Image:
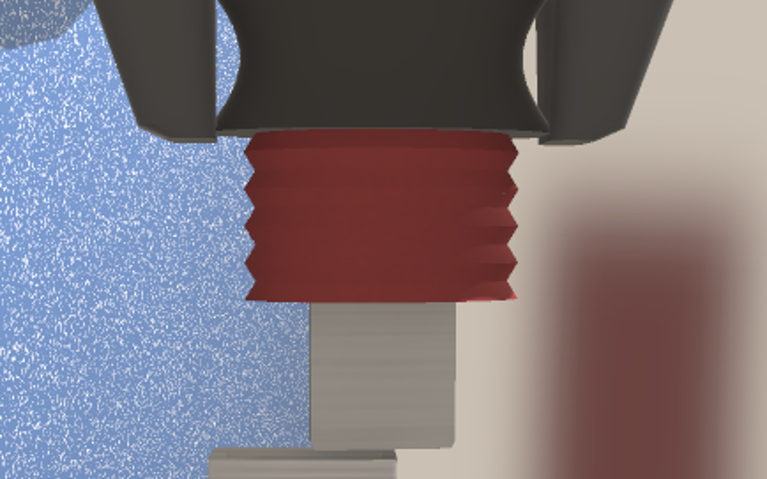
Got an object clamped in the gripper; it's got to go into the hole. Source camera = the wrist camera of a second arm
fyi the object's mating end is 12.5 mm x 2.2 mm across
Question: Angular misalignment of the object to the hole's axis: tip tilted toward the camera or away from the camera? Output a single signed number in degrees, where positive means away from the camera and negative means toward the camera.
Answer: 0.0
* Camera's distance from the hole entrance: 10.0 cm
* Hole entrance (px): (303,453)
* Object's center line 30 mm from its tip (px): (382,98)
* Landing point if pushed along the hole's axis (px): (381,453)
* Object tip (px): (381,447)
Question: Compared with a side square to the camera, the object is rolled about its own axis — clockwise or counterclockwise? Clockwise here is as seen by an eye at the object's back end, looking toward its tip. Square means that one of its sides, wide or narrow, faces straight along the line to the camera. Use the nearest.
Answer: Counterclockwise
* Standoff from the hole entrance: 0.5 mm
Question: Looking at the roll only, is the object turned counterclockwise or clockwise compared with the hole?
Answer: Counterclockwise
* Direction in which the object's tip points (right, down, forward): [0.00, 1.00, 0.07]
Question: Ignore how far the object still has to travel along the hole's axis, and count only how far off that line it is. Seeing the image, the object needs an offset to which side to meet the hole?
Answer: The left
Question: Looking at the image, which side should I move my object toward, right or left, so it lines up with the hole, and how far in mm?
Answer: Left, 6.8 mm
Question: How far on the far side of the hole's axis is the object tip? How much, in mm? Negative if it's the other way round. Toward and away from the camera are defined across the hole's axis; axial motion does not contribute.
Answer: 0.1
